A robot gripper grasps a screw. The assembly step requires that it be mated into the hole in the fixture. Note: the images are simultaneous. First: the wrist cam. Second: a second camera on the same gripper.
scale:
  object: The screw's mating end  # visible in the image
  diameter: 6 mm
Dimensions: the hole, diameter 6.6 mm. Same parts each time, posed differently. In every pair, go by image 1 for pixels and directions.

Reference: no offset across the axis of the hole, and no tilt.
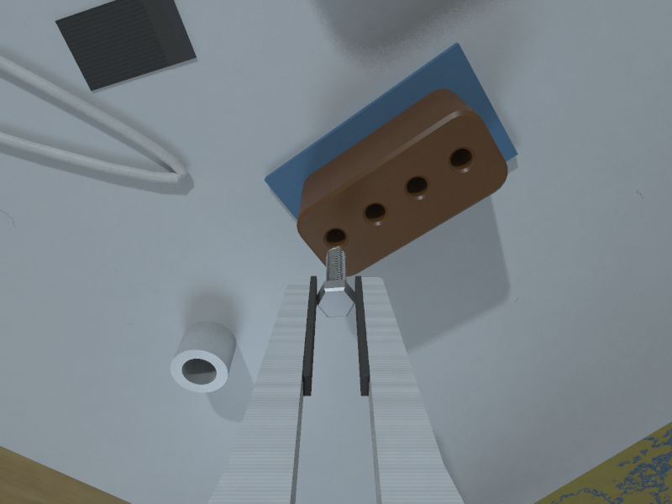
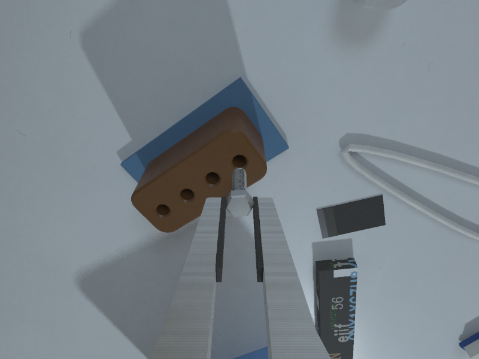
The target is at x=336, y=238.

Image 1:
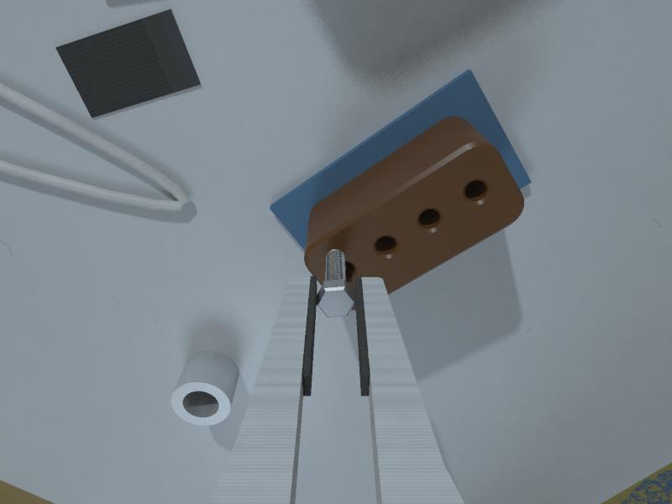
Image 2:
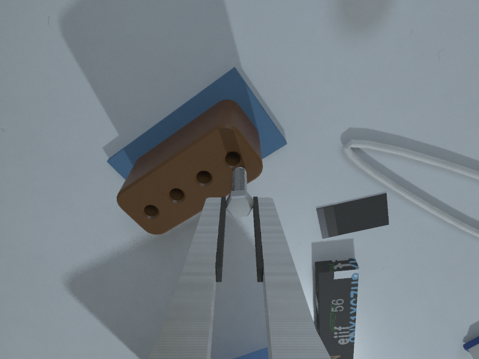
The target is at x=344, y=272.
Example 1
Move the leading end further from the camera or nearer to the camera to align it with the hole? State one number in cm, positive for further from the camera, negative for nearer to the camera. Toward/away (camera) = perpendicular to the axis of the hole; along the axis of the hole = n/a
0.59
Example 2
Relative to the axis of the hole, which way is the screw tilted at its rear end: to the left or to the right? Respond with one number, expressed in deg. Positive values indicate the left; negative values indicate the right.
0

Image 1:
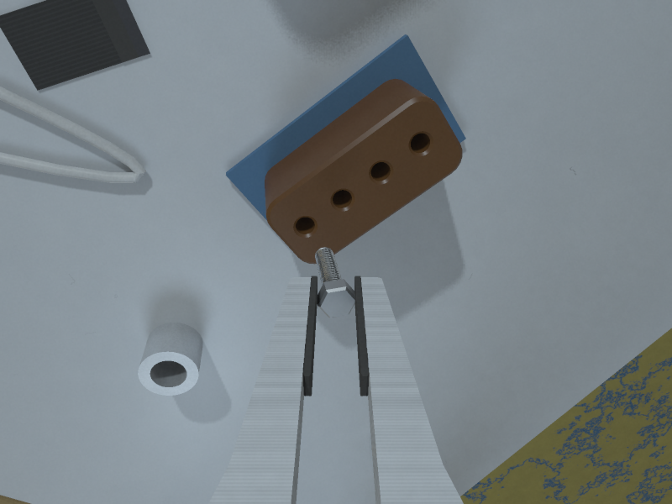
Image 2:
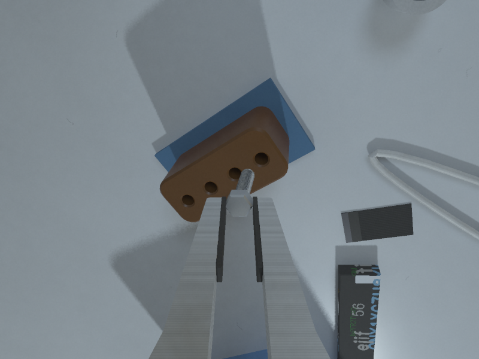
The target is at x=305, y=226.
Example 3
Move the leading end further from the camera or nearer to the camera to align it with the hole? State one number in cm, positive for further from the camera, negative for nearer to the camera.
-0.20
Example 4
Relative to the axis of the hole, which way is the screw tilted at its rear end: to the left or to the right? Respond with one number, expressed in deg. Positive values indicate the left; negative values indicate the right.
-1

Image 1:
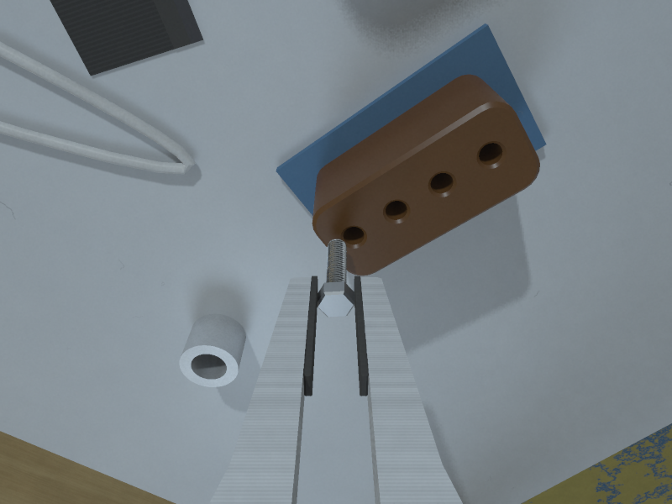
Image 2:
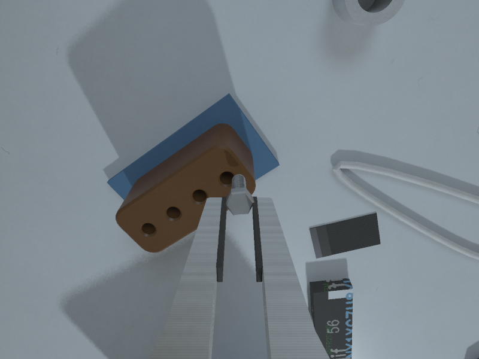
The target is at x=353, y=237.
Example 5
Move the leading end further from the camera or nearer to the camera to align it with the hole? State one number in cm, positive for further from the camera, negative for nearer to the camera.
-0.09
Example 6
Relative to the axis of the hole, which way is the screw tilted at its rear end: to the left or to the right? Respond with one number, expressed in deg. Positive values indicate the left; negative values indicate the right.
1
